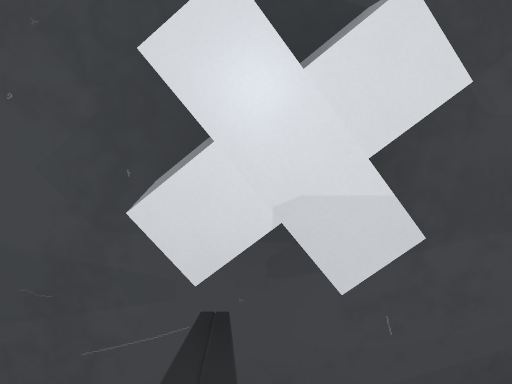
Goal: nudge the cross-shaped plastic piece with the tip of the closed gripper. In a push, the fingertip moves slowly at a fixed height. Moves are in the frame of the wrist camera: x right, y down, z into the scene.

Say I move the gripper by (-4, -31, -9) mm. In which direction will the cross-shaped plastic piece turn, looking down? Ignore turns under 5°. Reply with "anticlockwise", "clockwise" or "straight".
clockwise
